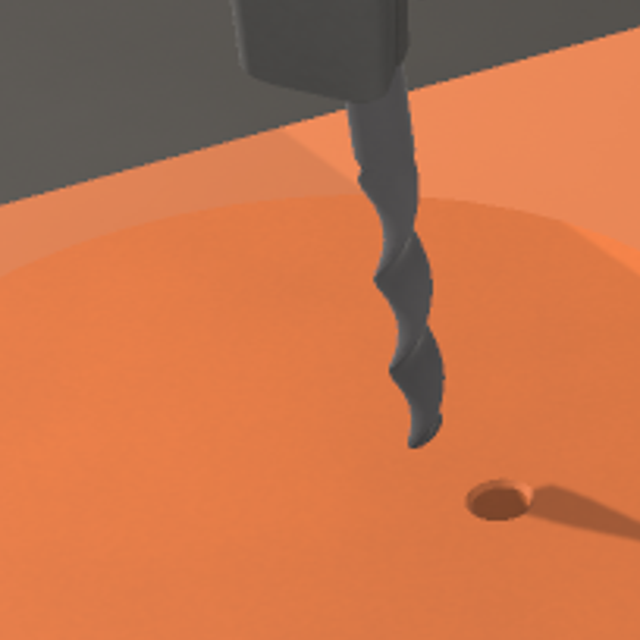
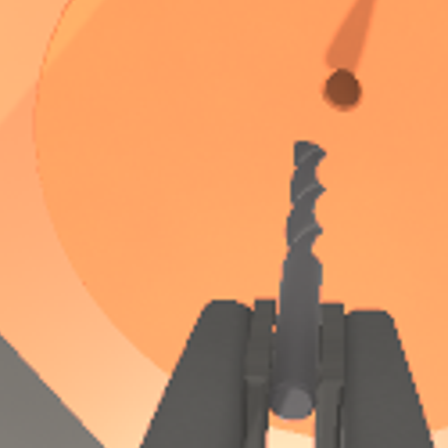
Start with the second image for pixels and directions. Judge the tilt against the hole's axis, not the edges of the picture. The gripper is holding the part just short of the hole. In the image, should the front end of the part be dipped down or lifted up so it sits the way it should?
up

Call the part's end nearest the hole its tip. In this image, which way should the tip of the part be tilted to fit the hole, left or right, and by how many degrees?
Right, 15 degrees

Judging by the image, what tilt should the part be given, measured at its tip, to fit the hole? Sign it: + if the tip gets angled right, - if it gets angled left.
15°

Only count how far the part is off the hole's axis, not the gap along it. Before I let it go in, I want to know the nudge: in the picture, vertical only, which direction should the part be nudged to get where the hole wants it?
Up

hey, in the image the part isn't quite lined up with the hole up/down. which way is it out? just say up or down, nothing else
down

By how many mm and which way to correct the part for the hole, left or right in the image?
2.8 mm right

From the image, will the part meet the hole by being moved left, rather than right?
No
